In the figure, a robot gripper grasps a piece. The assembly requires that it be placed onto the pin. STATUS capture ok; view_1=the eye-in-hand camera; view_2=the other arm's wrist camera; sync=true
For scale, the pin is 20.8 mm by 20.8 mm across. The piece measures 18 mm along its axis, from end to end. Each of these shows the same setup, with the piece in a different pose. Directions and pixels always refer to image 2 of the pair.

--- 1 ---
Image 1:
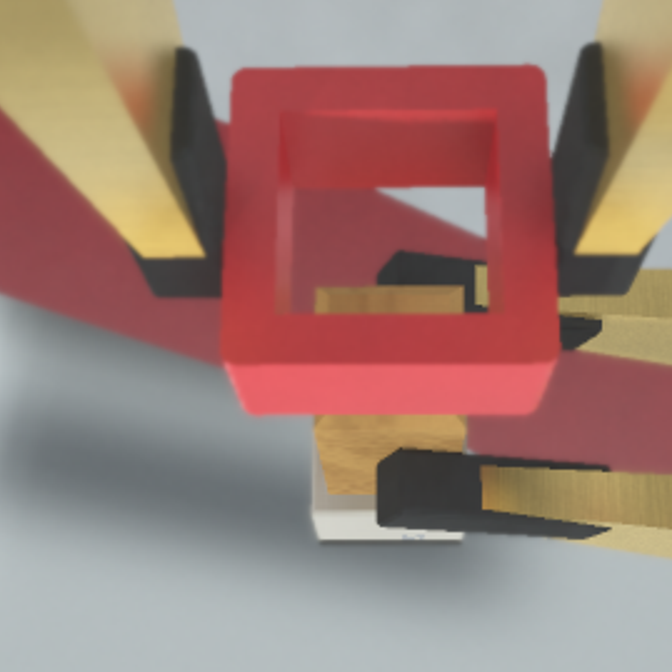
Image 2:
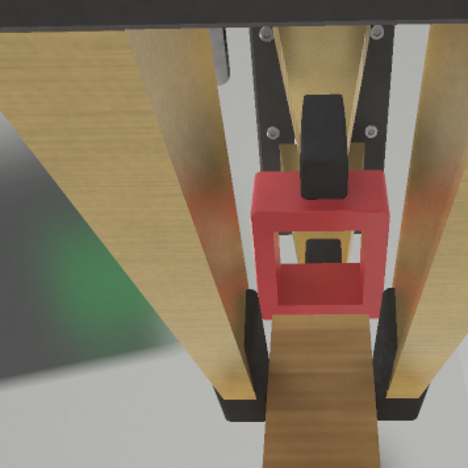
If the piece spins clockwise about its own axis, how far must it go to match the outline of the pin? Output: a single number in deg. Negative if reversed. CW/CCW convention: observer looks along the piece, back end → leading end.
0
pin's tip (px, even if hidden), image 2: (320, 343)

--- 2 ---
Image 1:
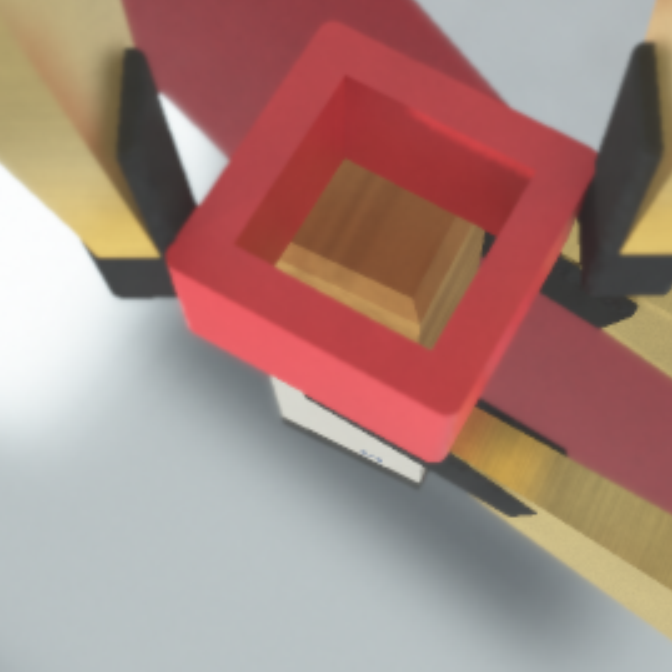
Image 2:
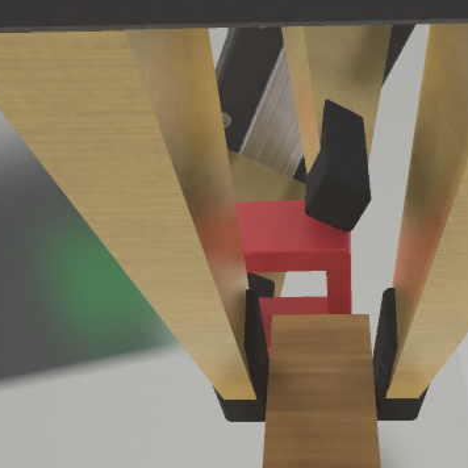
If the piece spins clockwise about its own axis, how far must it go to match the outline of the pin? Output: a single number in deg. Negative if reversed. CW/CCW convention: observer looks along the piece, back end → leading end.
-3
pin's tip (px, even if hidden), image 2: (320, 343)

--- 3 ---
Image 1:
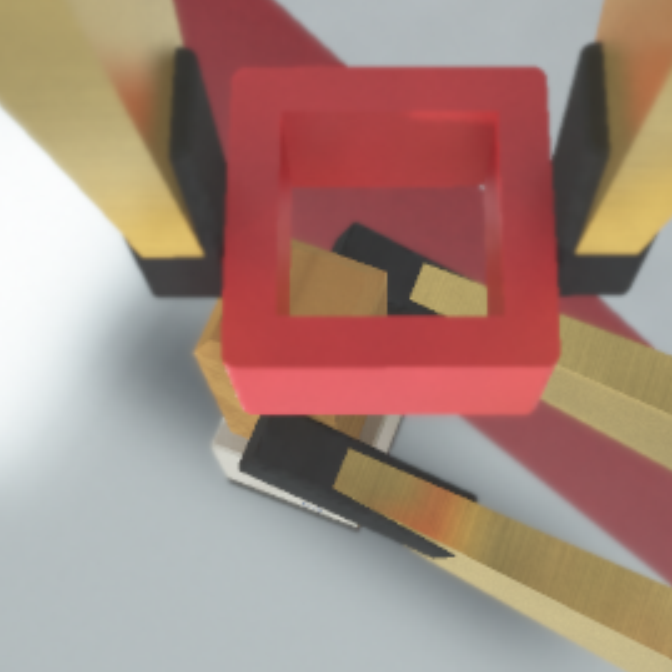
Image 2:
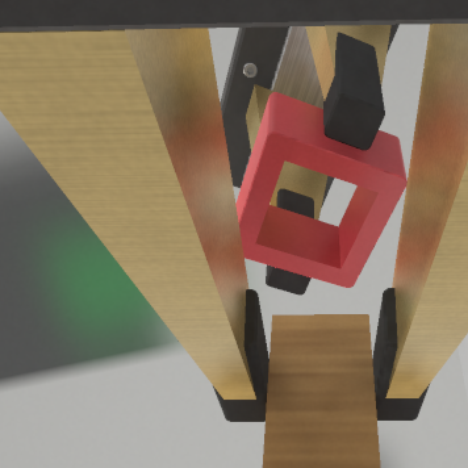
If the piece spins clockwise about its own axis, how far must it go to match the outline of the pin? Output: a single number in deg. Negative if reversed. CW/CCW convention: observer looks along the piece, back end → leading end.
+21
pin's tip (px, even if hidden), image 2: (320, 343)

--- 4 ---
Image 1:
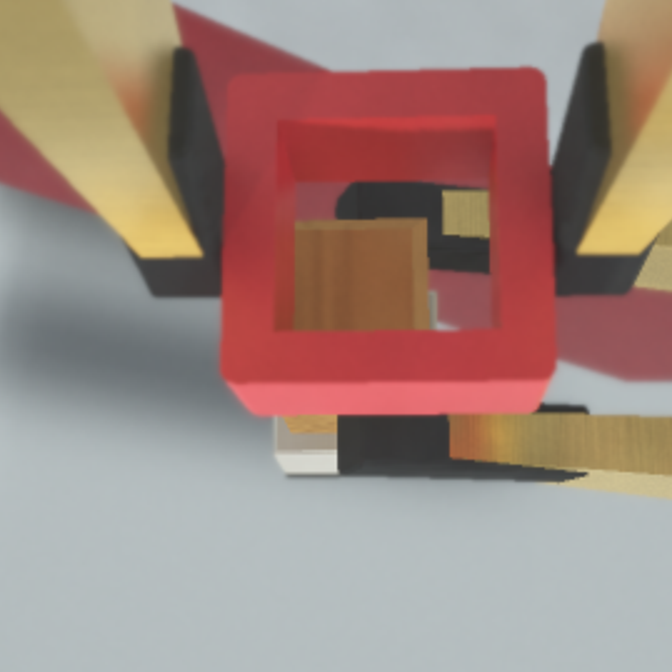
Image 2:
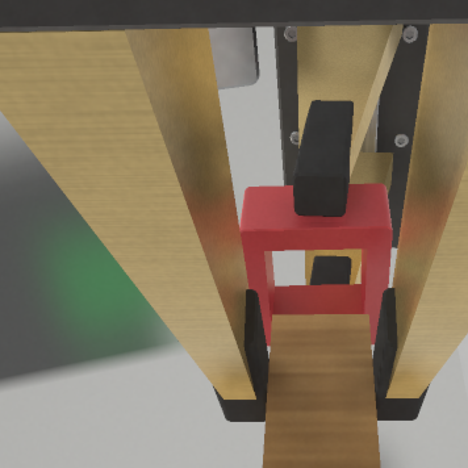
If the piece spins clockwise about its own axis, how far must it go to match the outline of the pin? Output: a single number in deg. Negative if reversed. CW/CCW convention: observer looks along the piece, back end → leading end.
-1
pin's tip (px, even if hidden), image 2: (320, 343)

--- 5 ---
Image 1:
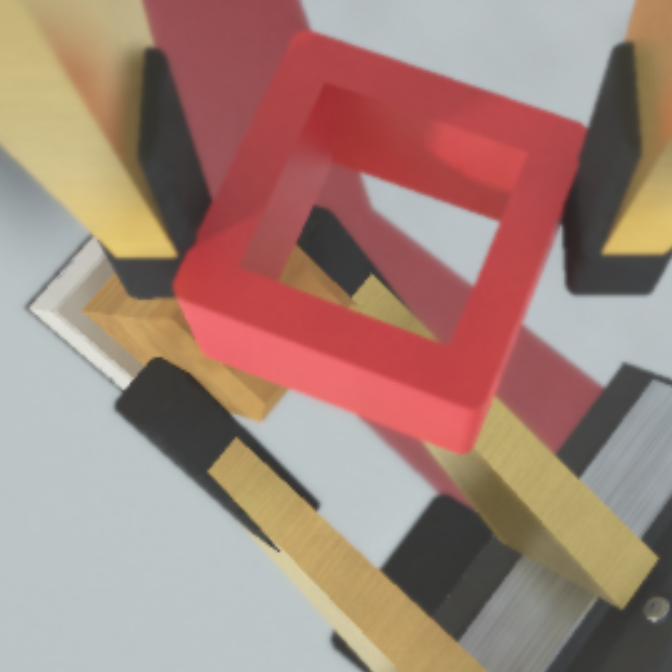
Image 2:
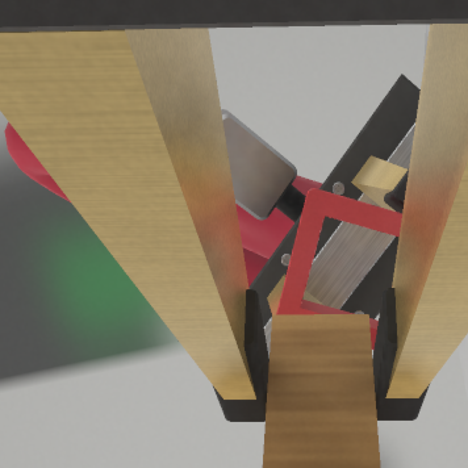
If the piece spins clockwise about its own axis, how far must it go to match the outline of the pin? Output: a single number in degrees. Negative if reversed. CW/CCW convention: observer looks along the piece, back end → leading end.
+16
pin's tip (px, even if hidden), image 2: (320, 343)
